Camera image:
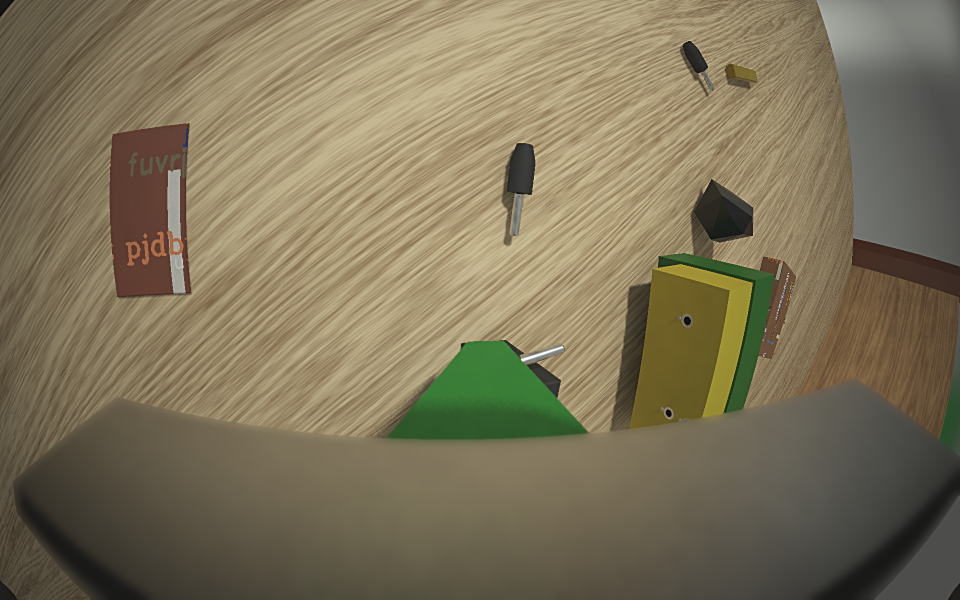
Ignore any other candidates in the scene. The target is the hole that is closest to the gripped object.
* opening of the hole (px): [687, 320]
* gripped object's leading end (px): [562, 347]
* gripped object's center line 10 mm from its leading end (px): [537, 355]
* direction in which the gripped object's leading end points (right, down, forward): [0.94, -0.22, 0.27]
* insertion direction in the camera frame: [0.92, -0.14, 0.37]
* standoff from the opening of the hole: 79 mm
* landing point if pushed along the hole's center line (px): [689, 309]
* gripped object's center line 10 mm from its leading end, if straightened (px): [538, 353]
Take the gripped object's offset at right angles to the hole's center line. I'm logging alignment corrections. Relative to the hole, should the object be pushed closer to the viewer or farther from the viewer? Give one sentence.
It should be pushed farther from the viewer.
